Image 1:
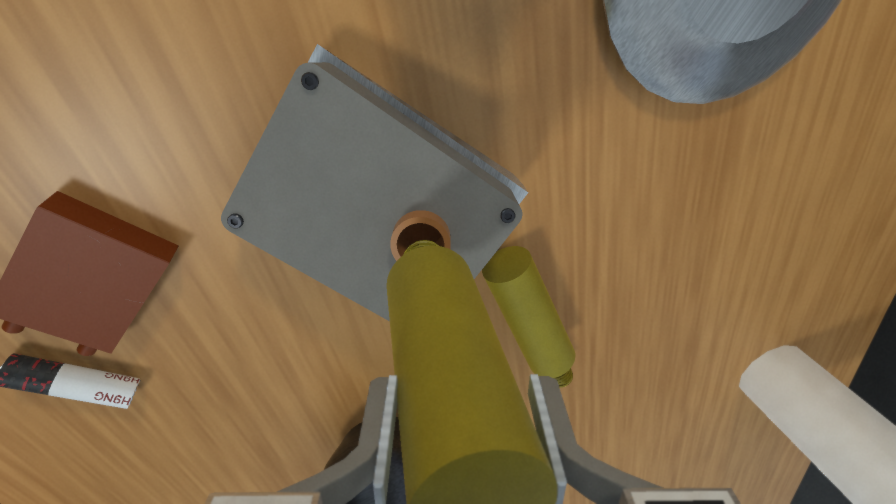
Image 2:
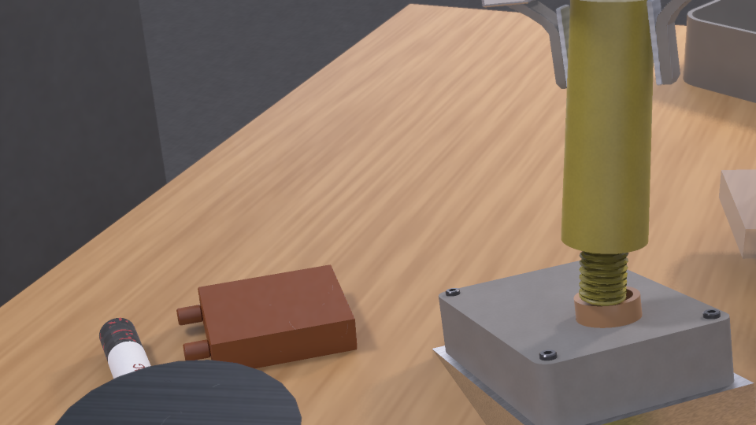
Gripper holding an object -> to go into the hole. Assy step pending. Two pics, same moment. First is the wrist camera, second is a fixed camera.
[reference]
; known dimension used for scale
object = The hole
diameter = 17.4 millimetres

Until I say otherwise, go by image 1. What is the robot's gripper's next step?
Tilt the object's tail end 8° left, pivoting on its leading end. Move the object 1.6 mm left and 4.8 mm toward the camera. Then guide it straight in.
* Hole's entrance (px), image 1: (420, 245)
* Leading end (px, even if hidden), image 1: (423, 259)
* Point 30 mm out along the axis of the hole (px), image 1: (416, 283)
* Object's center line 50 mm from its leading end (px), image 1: (442, 337)
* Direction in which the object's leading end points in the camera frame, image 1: [-0.15, -0.40, 0.90]
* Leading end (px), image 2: (602, 297)
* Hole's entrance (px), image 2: (606, 295)
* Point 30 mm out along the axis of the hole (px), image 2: (598, 209)
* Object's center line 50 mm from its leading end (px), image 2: (607, 151)
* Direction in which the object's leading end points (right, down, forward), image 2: [0.03, 0.95, 0.31]
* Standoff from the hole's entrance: 1.1 mm
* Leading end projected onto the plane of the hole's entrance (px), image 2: (602, 300)
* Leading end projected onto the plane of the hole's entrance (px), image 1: (423, 257)

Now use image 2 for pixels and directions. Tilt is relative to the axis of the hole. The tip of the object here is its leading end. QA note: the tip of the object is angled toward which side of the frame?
Left
